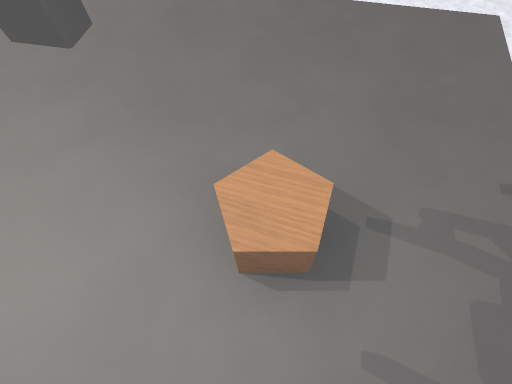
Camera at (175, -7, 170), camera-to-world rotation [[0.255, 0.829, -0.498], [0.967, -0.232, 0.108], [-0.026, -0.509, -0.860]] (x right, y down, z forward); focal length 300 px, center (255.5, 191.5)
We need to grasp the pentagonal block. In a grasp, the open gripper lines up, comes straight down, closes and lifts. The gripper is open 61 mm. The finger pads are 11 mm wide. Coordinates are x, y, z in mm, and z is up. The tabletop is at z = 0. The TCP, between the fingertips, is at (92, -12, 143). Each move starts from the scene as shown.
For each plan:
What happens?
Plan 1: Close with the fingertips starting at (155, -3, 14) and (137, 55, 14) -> The fingers miss it, and close on air.
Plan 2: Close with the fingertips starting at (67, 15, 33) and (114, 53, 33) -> It's held firmly, and lifts cleanly.
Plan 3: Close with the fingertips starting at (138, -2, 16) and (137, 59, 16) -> A finger catches its edge, and pushes it aside.
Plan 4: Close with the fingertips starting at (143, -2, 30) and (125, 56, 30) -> It slips out as the fingers close.
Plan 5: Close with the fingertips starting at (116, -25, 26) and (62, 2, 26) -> A finger catches its edge, and pushes it aside.
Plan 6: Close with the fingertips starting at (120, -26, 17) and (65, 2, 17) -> It slips out as the fingers close.
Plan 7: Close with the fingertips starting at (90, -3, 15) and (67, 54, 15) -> A finger hits the pentagonal block on the way in.
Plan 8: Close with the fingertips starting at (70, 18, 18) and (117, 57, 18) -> It's held firmly, and lifts cleanly.
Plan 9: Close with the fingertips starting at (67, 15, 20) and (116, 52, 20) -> It's held firmly, and lifts cleanly.
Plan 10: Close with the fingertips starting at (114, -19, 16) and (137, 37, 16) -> It's held firmly, and lifts cleanly.
